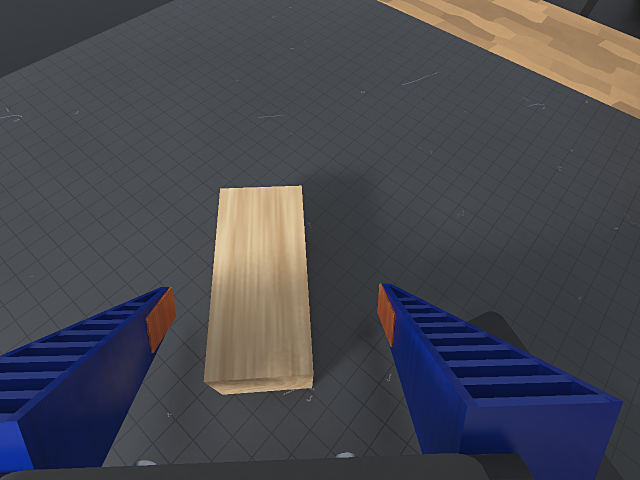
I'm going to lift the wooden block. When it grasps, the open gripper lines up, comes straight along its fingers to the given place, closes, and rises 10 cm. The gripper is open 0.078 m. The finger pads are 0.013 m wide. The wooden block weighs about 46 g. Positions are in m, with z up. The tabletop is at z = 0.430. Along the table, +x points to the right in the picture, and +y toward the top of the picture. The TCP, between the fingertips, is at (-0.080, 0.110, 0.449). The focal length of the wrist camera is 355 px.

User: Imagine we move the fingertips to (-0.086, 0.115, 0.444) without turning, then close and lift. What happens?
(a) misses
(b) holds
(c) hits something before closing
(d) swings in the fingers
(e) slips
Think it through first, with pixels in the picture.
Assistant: Open fingertips: (164, 293) and (360, 290)
Their height above the table: 0.014 m
Way in: clear.
The fingers overlap it by 0.031 m from their tips.
Width at the pads: 0.034 m
Once gripped, the pads press on it head-on.
Weight: about 46 g
Center of mass: (264, 284)
The pads can hold that.
Answer: b
